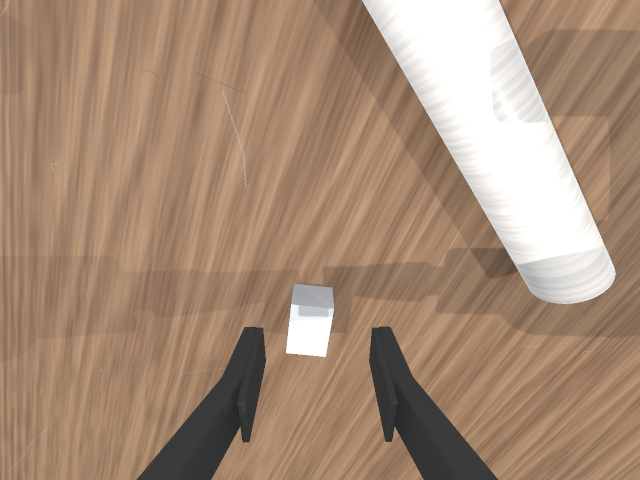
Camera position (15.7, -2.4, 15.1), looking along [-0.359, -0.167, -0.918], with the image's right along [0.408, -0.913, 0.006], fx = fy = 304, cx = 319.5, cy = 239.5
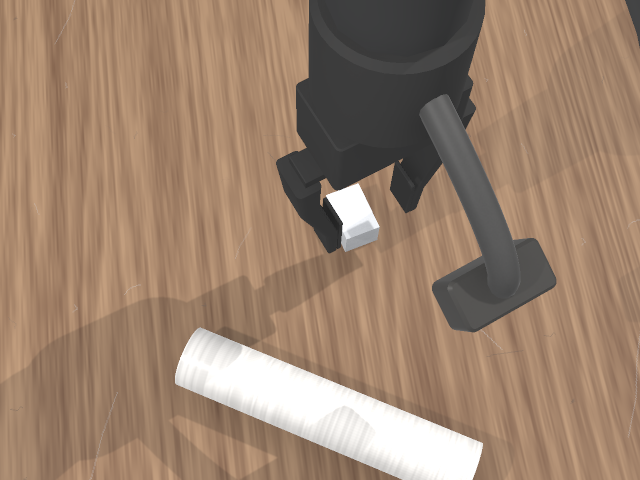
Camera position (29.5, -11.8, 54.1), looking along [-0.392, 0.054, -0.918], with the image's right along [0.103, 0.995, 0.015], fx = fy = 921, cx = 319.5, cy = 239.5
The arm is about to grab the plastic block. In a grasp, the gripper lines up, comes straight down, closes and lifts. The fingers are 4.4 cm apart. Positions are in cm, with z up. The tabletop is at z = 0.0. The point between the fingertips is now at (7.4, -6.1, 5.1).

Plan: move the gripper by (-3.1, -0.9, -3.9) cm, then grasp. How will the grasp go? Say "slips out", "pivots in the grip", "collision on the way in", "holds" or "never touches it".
holds

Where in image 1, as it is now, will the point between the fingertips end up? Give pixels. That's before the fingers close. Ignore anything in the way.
(310, 338)

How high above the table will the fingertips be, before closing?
1.2 cm
